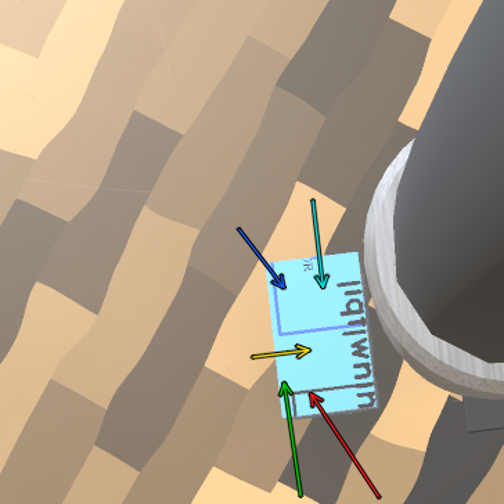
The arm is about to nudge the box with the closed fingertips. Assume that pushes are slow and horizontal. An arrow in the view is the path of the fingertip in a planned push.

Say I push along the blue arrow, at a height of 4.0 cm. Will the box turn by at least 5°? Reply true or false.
false
